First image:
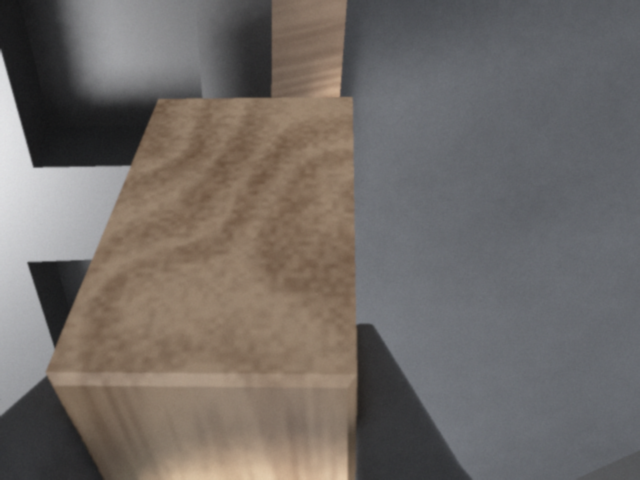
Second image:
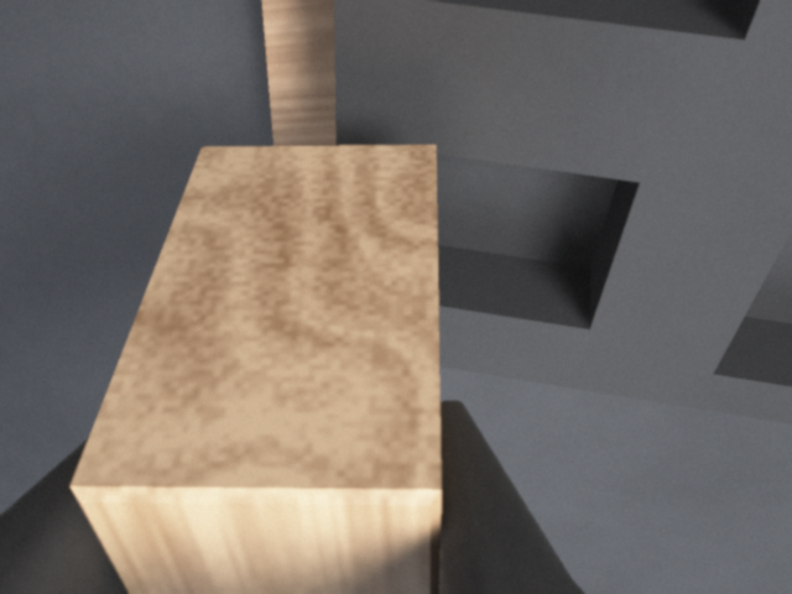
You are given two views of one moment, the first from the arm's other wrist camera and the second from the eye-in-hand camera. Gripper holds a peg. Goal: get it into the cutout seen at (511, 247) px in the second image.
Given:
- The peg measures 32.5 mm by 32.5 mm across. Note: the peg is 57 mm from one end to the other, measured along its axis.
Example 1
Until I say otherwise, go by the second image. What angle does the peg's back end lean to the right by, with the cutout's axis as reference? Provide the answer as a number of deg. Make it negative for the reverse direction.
8
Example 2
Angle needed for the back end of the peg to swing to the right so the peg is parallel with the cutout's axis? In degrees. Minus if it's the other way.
-8
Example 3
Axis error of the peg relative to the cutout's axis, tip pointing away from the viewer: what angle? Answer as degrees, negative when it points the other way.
4
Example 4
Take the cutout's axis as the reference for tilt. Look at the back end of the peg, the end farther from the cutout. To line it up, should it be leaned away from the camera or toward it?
Away
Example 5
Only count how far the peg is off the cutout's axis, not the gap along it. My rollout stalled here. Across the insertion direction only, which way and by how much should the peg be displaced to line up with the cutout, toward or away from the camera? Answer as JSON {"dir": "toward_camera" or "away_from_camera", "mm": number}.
{"dir": "away_from_camera", "mm": 7.7}
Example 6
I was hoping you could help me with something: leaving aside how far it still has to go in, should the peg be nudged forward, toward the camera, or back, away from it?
back
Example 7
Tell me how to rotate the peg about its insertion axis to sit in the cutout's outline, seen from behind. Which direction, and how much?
Clockwise, 5 degrees
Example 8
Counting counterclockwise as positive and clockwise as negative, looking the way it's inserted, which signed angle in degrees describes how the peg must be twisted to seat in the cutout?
-5°
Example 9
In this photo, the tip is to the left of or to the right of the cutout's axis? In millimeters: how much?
29.2 mm left
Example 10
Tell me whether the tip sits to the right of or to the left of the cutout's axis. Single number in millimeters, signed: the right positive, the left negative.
-29.2
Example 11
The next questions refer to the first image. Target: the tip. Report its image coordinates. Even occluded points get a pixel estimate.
[264, 173]
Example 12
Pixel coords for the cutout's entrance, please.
[107, 88]
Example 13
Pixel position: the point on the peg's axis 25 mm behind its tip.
[249, 269]
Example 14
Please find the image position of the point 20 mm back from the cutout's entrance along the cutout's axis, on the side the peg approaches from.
[90, 143]
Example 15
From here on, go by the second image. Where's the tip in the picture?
[329, 234]
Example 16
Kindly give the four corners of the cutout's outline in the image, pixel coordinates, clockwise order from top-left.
[418, 151], [640, 182], [589, 329], [406, 300]
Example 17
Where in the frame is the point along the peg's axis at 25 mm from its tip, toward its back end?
[311, 353]
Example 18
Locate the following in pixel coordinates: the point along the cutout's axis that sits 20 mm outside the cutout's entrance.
[502, 334]
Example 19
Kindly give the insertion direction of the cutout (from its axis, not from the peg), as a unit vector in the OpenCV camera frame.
[0.17, -0.71, 0.68]
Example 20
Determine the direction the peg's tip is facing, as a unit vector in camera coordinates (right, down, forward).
[0.03, -0.68, 0.73]
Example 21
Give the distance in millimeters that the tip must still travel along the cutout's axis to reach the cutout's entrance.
14.4 mm
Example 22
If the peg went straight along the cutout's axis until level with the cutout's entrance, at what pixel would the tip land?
[349, 177]
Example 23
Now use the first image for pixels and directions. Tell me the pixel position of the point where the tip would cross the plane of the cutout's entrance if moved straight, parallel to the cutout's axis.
[260, 133]
